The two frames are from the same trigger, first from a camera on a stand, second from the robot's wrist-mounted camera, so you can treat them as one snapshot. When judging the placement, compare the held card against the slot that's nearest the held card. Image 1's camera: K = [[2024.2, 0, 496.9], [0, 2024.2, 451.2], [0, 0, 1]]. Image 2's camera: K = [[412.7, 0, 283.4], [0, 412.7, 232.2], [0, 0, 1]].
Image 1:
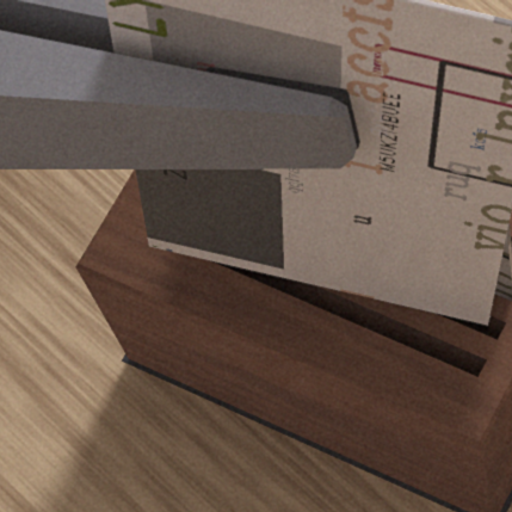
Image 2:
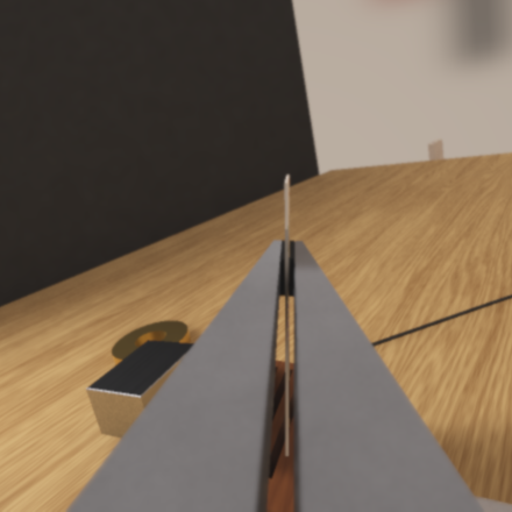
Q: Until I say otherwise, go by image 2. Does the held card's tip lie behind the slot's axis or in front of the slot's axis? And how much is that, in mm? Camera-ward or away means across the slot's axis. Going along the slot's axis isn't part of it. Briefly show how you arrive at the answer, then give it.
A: Image 2: tip at [287, 406], slot at [289, 416]
Image 1: tip at [319, 283], slot at [322, 298]
Let g be the gap along the axis, d the offset away from image 2's camera, and s the offset to the right in image 2
s ≈ -0.5 mm
In image 2 it looks 3.5 mm out along the axis: 0.75 g + 0.67 d = 3.5
In image 1 it looks 0.2 mm across the axis (right is positive): 0.86 d - 0.51 s = 0.2
Solving: g = 4.7 mm, d = -0.1 mm
=> In front, 0.1 mm
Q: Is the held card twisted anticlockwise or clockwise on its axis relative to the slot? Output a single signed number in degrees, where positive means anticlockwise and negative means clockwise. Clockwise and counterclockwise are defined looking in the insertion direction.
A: 14
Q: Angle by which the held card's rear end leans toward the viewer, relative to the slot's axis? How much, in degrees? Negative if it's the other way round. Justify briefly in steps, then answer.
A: If it were straight, the held card would be seen about 49° from end-on
It's seen about 57° from end-on
Its rear end leans 57 - 49 = 8° away from the viewer, so its tip points toward the viewer
=> -8
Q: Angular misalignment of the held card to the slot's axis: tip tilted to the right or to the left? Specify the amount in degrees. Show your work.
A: Tip at [287, 406]
50 mm back along its center line: [287, 279]
If it were straight, that would be at [290, 286]
The difference has a component of 3.6 px to the left
At about 2.86 px/mm, that's 3.6 / 2.86 = 1.3 mm
Its rear end leans asin(1.3 / 50) = 1° that way, so its tip points to the right
=> Right, 1°
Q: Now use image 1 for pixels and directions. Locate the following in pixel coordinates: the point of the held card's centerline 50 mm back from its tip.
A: [319, 128]
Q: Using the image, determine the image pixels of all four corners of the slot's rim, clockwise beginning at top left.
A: [172, 223], [487, 359], [478, 377], [162, 239]
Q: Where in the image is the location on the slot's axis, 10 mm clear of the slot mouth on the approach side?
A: [314, 272]
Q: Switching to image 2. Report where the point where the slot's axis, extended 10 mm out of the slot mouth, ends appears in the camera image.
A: [289, 394]
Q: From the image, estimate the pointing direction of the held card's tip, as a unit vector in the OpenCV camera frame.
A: [0.00, 0.98, 0.18]
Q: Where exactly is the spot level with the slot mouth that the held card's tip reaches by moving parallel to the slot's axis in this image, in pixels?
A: [287, 416]
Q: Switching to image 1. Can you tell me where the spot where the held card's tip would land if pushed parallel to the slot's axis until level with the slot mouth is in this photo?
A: [323, 296]
